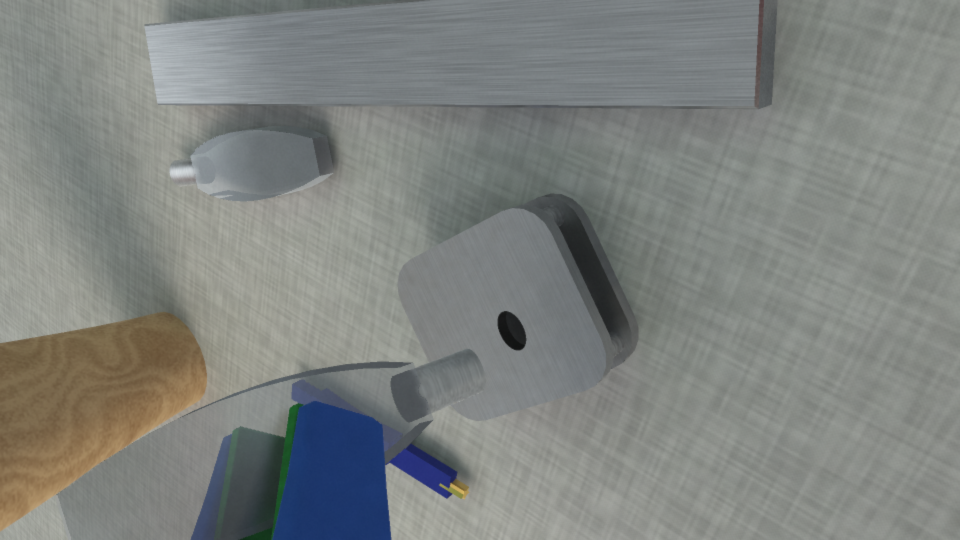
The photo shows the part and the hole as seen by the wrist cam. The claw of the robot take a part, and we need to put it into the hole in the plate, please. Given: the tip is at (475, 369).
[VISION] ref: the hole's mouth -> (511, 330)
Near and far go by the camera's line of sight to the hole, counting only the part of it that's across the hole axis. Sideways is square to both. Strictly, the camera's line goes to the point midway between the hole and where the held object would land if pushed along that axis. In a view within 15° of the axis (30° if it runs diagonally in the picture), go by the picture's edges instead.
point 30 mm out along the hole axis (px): (426, 382)
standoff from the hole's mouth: 30.7 mm
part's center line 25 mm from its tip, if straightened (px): (381, 429)
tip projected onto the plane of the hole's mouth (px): (559, 316)
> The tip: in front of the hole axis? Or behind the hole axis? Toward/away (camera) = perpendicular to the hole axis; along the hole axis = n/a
in front
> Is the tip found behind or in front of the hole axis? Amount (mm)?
13.0 mm in front
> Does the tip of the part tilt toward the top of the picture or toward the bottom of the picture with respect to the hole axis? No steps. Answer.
down
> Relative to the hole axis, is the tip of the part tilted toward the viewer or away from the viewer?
toward
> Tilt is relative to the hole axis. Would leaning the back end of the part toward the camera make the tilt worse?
No
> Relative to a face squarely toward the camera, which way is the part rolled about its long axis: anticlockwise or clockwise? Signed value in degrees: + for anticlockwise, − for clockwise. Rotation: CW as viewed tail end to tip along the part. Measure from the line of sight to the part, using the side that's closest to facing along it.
-2
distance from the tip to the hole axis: 13.3 mm
